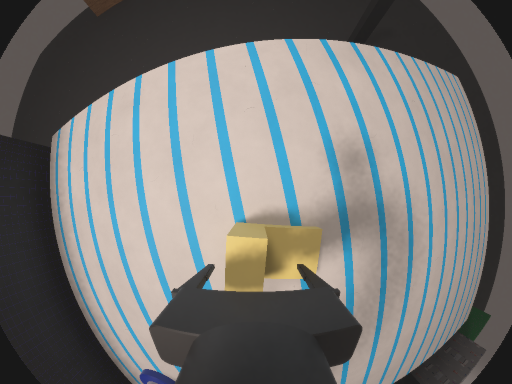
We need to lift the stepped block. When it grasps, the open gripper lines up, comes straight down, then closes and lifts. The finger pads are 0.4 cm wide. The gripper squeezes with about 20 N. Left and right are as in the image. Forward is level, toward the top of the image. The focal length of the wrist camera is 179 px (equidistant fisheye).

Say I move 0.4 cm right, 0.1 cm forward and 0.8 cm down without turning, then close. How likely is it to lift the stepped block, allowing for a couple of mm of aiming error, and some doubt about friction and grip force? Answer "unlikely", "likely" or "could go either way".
likely
